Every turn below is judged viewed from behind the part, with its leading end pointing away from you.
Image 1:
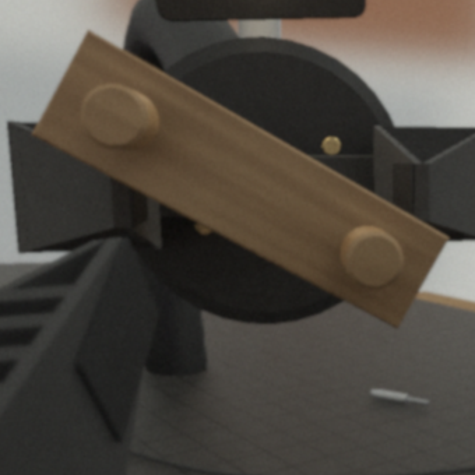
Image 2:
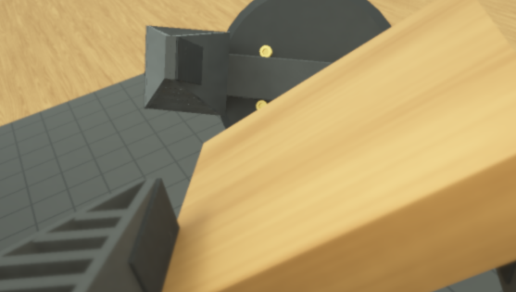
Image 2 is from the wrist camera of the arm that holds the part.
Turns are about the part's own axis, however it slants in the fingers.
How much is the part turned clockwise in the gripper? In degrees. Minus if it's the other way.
-30
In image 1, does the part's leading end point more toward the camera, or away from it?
Toward
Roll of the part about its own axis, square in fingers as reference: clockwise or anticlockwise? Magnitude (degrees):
Anticlockwise, 30 degrees
